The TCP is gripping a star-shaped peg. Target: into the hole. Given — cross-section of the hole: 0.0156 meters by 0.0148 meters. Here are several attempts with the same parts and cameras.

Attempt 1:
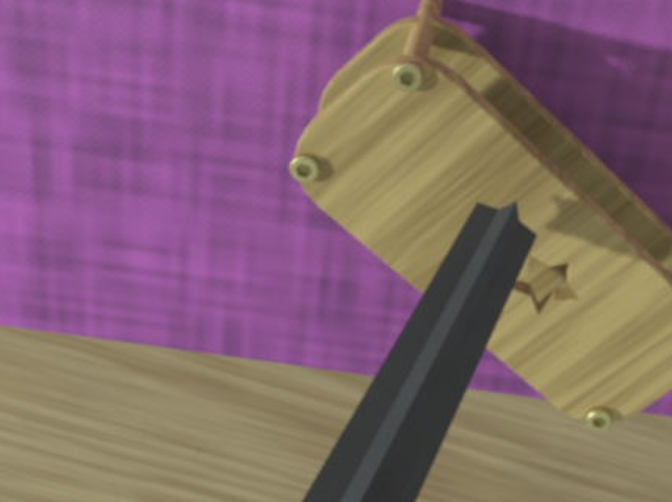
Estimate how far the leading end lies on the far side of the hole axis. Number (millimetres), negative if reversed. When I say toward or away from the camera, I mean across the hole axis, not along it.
-20.8
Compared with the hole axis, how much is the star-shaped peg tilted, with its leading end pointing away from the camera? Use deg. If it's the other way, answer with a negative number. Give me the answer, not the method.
-2
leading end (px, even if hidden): [504, 224]
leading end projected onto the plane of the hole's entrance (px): [506, 197]

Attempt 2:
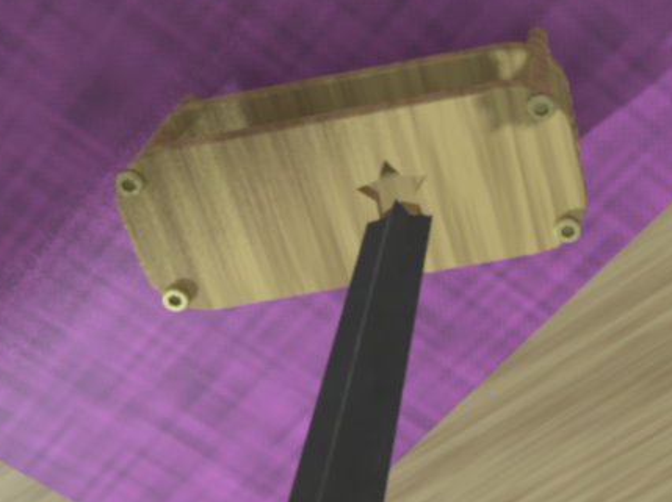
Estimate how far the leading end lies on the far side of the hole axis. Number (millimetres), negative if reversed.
-2.5
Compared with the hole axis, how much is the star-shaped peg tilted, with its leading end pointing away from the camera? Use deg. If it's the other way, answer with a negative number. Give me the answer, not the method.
-1
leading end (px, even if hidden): [402, 226]
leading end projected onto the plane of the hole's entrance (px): [410, 185]

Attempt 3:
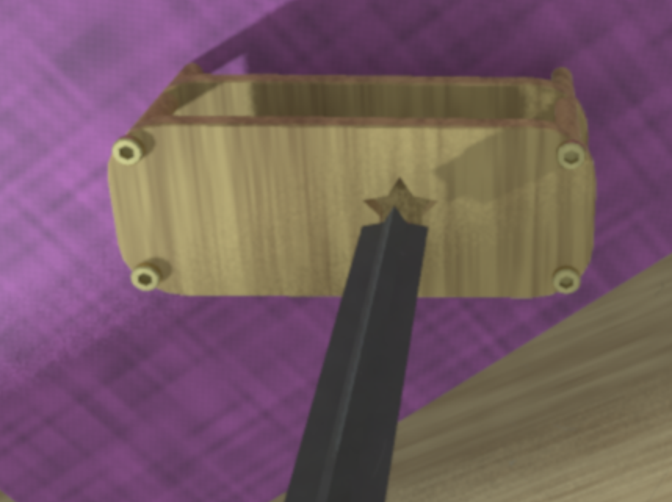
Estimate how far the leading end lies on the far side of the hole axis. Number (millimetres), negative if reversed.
0.0
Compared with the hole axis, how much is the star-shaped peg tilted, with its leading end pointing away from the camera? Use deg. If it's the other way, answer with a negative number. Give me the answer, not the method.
0
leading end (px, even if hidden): [395, 233]
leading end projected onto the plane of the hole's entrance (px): [400, 211]

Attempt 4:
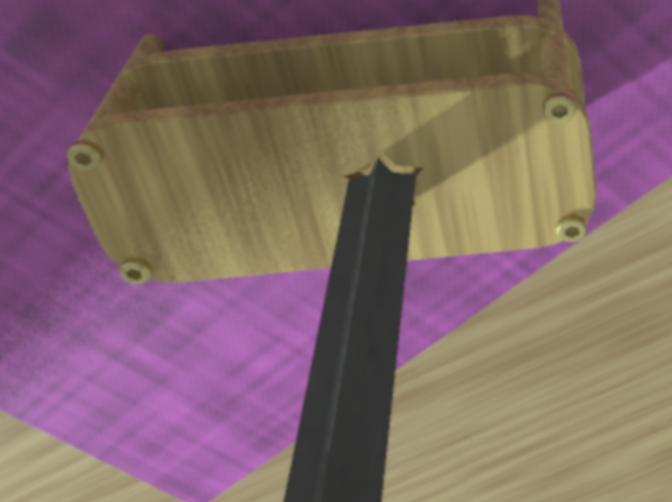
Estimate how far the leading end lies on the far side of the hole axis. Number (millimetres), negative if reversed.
0.0
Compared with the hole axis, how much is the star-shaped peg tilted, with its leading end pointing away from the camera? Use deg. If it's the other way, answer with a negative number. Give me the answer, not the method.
0
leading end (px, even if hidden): [384, 183]
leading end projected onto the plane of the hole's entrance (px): [384, 181]

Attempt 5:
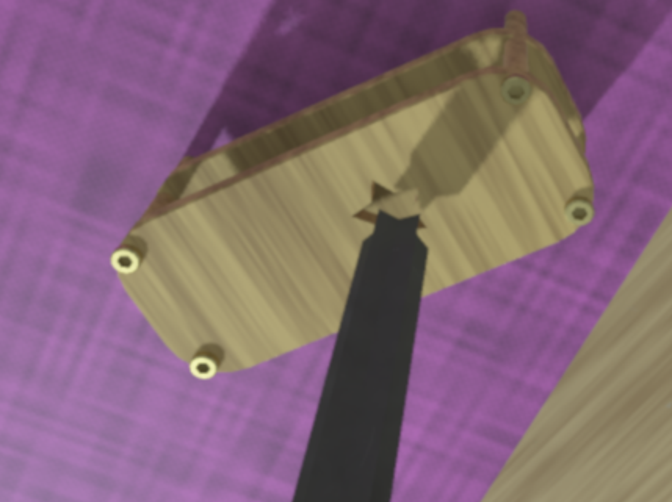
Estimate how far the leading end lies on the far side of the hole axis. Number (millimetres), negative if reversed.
1.1
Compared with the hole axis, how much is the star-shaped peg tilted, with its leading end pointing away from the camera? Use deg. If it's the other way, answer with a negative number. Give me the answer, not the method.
0
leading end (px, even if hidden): [397, 233]
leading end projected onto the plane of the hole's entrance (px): [400, 218]

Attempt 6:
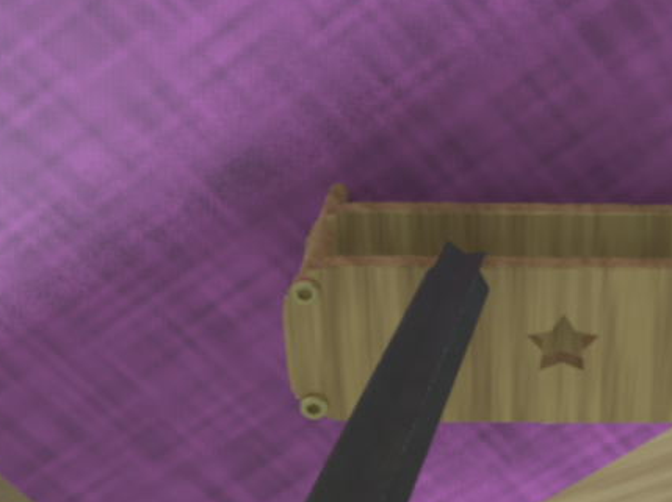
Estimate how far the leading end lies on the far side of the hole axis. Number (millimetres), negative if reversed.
-23.1
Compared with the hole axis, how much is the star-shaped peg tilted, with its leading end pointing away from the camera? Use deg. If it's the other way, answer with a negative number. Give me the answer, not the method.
6
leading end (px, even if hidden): [461, 268]
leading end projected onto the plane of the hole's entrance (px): [463, 253]

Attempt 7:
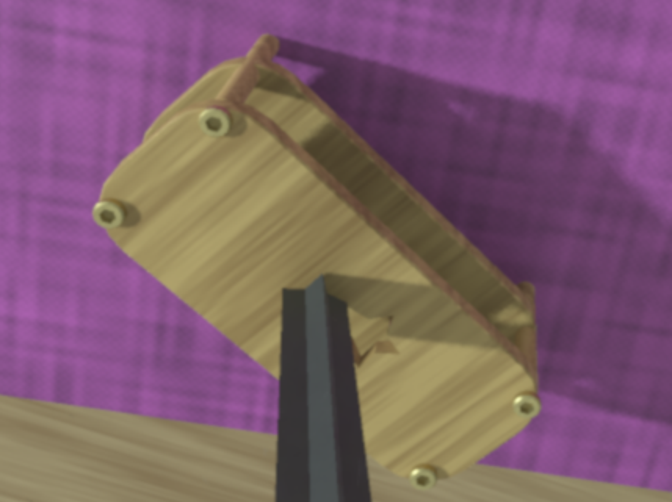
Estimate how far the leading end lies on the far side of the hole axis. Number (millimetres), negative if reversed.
-6.4
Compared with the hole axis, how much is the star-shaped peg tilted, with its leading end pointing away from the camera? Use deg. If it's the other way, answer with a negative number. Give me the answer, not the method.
16
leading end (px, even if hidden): [311, 304]
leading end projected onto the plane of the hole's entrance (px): [313, 298]

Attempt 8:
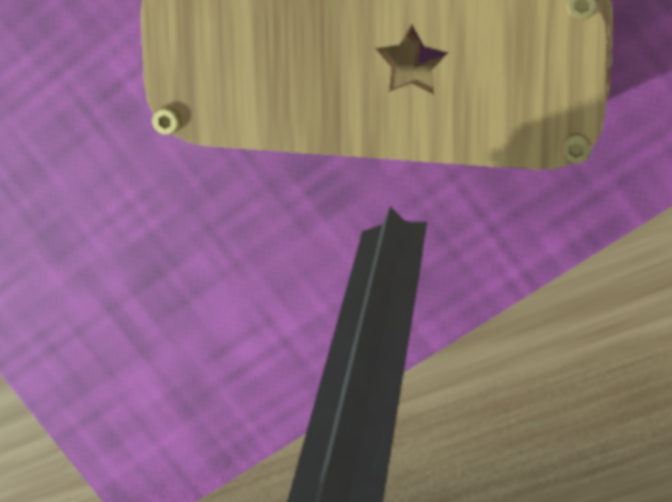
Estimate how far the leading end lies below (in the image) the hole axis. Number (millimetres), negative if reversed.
31.6
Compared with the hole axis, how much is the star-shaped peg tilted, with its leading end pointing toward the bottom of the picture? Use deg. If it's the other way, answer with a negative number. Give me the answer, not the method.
-10
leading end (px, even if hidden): [397, 233]
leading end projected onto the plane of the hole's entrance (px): [414, 208]
